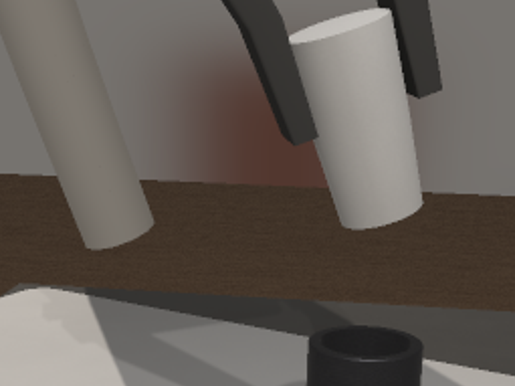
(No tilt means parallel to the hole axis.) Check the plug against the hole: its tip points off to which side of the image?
Right
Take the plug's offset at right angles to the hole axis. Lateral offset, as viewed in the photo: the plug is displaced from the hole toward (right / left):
Right
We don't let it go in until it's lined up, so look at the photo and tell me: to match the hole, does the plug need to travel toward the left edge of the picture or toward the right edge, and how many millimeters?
Toward the left edge, 2.1 mm
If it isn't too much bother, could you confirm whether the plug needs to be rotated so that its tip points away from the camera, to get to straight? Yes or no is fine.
No
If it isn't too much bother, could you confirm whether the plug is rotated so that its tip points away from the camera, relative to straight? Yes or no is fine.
Yes
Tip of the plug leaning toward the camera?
No
